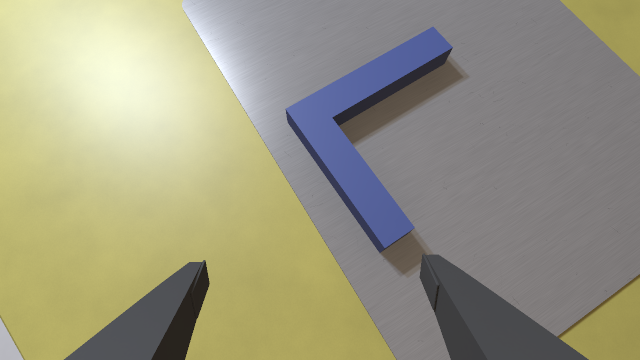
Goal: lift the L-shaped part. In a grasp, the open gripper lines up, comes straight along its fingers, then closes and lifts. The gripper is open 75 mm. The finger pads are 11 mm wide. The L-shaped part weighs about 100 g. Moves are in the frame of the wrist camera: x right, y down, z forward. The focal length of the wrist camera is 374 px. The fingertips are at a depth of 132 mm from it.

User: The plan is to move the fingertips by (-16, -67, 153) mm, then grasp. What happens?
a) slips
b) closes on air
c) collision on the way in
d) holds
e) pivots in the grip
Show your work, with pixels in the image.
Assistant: Open fingertips: (246, 134) and (345, 131)
Their height above the table: -1 mm
Way in: a finger hits the L-shaped part at (350, 153).
Answer: c

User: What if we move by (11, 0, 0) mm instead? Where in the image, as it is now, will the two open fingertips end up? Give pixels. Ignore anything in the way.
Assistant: (239, 272) and (451, 265)

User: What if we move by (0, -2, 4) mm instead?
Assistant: (210, 265) and (418, 258)
